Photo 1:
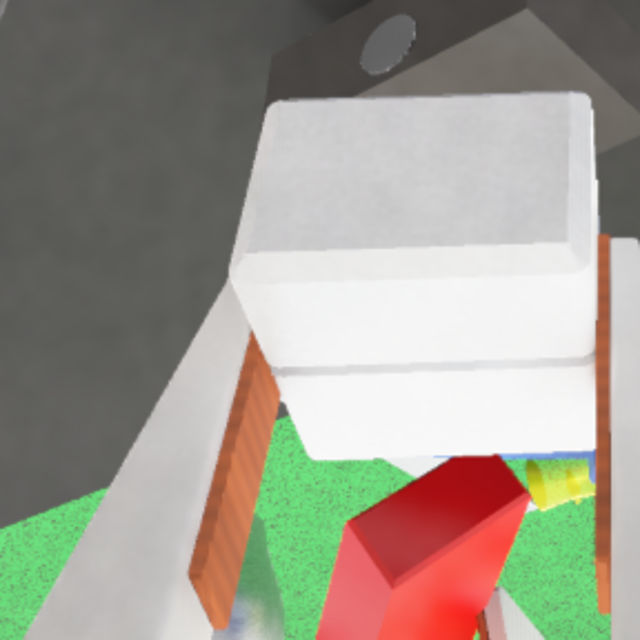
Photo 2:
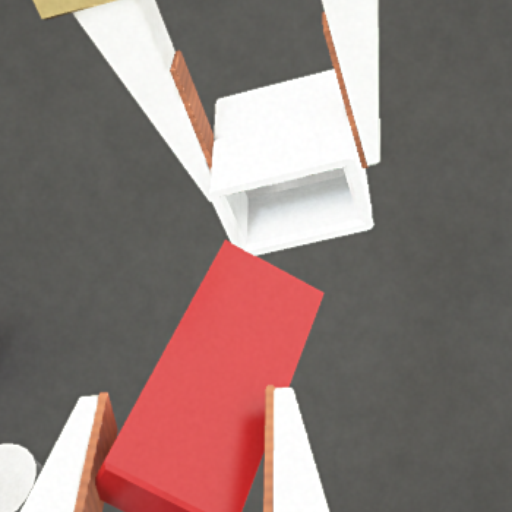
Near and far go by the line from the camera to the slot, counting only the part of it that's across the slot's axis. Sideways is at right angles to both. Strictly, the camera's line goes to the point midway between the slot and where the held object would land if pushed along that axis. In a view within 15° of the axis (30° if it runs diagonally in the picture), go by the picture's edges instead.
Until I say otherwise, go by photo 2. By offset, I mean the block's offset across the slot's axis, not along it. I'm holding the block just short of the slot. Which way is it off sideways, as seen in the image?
Left.

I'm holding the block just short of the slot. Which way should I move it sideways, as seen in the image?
Right.

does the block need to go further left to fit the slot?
no

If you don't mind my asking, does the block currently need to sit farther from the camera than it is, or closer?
farther

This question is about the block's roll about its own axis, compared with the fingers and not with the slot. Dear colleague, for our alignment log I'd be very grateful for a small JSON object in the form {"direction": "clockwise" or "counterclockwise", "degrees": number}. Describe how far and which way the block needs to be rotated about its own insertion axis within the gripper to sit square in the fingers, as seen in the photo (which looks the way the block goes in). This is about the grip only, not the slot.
{"direction": "counterclockwise", "degrees": 27}

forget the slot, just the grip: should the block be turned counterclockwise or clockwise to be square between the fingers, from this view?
counterclockwise

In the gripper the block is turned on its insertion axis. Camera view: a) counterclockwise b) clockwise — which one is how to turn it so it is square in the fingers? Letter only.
a

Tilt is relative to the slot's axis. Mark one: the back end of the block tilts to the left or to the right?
left

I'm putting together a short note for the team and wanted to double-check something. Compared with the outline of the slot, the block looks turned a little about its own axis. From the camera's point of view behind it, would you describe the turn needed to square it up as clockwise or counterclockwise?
Counterclockwise

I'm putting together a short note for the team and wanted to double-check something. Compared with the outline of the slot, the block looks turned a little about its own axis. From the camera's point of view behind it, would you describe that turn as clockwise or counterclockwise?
Clockwise

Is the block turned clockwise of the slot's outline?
Yes.

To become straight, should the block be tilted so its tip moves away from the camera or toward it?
It should be tilted so its tip moves toward the camera.
